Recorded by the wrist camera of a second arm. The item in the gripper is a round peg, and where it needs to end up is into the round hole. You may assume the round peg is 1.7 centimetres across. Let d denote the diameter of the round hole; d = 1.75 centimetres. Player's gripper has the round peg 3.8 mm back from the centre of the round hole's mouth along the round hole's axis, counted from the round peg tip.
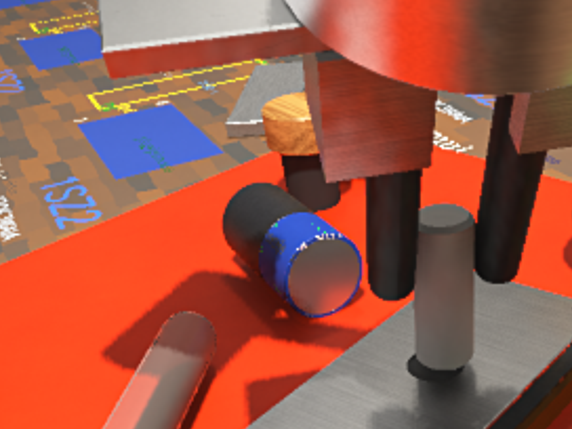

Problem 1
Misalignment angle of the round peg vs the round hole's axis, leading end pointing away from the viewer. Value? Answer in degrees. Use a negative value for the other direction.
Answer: 0

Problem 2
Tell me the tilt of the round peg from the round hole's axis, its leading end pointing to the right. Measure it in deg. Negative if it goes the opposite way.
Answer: 0

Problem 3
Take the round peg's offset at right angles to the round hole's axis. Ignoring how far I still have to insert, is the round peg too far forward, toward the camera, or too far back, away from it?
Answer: It's too far forward.
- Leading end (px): x=444, y=356
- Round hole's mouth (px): x=435, y=364
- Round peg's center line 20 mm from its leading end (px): x=443, y=296
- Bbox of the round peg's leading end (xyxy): [420, 343, 468, 370]
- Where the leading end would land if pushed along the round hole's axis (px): x=445, y=367
